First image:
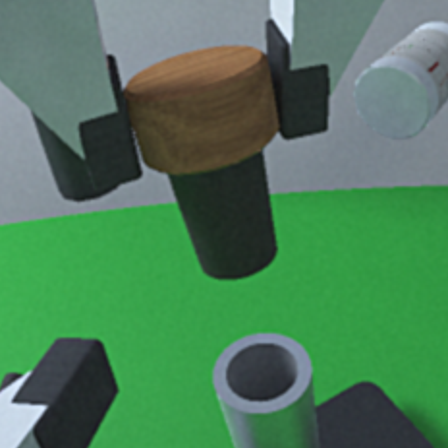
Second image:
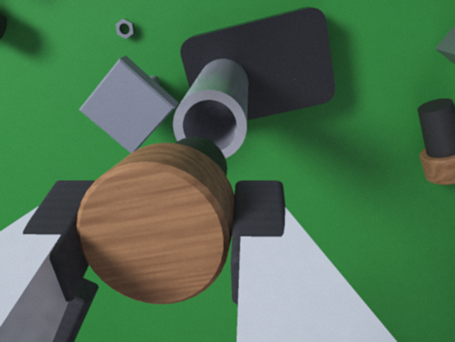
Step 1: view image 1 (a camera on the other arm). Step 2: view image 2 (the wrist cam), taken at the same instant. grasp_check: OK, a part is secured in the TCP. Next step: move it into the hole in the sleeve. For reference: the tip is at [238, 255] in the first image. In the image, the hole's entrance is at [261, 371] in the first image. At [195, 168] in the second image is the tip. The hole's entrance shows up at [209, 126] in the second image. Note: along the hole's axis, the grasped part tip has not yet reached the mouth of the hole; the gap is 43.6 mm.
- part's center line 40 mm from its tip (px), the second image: [158, 226]
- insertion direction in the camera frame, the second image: [0.06, -0.40, 0.91]
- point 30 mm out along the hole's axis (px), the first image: [247, 298]
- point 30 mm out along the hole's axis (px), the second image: [200, 154]
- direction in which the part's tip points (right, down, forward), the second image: [0.11, -0.30, 0.95]
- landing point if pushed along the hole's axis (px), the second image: [209, 124]
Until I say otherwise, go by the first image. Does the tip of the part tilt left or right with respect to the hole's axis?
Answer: right
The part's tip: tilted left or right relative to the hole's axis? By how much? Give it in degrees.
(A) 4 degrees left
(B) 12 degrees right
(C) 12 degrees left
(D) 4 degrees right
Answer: D
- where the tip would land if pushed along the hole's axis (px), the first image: [261, 368]
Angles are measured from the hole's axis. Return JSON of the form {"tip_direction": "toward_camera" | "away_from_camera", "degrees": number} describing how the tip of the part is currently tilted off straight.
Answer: {"tip_direction": "toward_camera", "degrees": 6}
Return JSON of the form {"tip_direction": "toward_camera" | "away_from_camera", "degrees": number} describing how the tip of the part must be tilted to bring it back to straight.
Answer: {"tip_direction": "away_from_camera", "degrees": 6}
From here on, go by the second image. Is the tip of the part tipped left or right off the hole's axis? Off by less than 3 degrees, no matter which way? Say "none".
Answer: right
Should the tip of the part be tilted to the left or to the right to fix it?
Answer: The tip should be tilted to the left.
